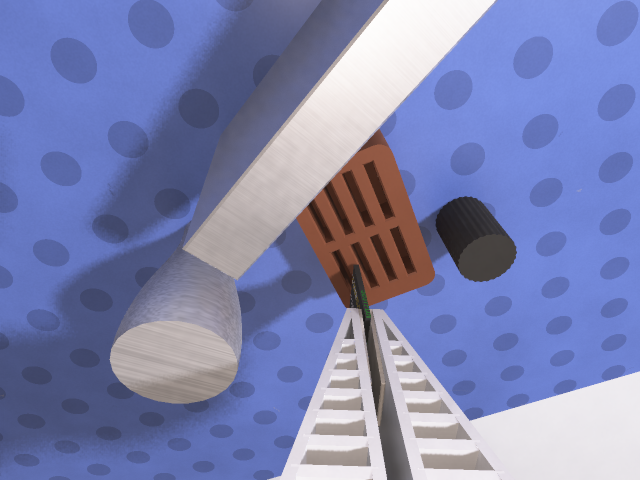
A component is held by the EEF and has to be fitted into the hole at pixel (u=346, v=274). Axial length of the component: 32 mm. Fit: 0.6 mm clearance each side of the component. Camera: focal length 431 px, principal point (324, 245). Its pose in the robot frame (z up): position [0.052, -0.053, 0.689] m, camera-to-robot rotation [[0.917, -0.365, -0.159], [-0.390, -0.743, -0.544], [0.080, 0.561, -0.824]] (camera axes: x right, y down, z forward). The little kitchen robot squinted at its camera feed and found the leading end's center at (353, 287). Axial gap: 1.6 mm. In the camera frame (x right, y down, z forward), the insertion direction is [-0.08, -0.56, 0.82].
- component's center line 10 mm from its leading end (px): (356, 302)
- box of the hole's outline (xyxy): [331, 250, 360, 295]
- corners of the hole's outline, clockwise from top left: (331, 253), (338, 250), (360, 293), (353, 295)
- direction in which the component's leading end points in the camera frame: [-0.07, -0.53, 0.84]
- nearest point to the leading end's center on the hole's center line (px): (346, 276)
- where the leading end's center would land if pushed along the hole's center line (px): (353, 285)
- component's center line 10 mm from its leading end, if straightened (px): (357, 303)

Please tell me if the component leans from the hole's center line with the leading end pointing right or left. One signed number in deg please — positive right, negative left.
0

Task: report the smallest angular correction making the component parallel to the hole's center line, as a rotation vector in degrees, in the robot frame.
[2, 0, 0]

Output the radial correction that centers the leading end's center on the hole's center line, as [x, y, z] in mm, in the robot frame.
[-0.6, 6.9, 0.0]

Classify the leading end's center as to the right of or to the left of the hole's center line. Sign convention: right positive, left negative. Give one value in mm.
2.1

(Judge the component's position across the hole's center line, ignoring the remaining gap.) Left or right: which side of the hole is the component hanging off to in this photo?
right

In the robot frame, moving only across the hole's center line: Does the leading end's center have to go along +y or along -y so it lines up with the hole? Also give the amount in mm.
6.9 mm +y

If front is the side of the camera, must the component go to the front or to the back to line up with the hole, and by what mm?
To the front, 6.7 mm.

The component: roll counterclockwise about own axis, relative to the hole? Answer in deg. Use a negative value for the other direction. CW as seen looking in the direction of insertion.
-26

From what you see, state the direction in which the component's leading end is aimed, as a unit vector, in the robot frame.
[0.00, -0.03, -1.00]
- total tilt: 2 deg
